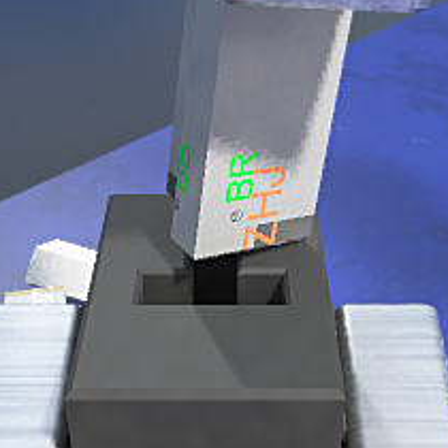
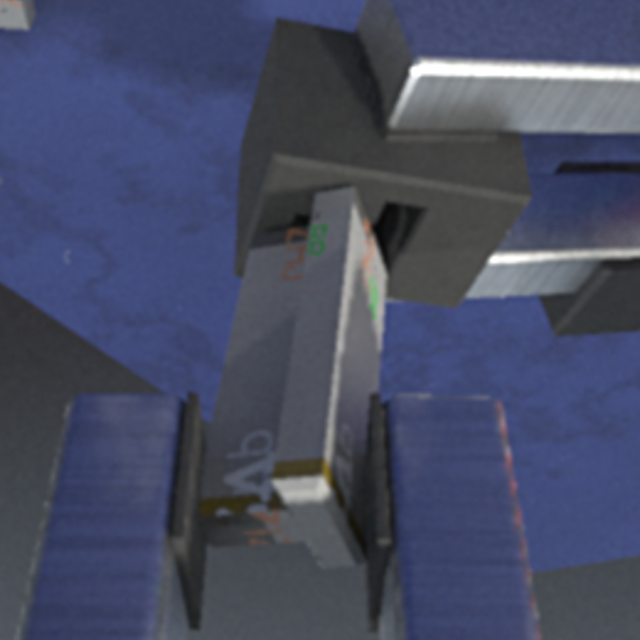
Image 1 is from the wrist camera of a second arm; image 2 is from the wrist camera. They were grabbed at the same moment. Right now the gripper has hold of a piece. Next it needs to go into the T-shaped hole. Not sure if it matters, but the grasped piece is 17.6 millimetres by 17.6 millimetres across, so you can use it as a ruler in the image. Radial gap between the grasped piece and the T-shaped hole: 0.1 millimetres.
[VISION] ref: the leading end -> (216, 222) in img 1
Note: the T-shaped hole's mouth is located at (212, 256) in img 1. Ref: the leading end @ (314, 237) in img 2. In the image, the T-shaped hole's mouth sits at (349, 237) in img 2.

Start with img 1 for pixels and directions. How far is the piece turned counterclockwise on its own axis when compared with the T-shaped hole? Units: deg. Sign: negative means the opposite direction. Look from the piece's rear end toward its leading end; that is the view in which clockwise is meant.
32

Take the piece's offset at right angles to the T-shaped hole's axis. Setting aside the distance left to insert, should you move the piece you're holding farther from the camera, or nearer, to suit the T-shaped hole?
Nearer

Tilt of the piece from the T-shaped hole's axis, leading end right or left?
left

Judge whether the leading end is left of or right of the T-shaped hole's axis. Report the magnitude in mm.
right, 0.6 mm

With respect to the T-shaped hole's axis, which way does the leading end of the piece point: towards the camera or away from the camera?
towards
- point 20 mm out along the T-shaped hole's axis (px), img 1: (210, 118)
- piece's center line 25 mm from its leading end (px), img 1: (241, 38)
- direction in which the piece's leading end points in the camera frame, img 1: [-0.13, 0.90, 0.42]
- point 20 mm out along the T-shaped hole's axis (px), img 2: (354, 350)
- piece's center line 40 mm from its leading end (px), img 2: (280, 463)
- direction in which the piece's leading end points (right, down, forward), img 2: [0.12, -0.68, 0.72]
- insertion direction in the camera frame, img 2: [0.00, -0.79, 0.61]
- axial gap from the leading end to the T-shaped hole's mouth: 1.3 mm
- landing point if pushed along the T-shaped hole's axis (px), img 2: (314, 230)
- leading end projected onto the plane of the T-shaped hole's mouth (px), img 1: (217, 230)

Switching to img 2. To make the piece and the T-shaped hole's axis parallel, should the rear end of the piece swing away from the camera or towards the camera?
away
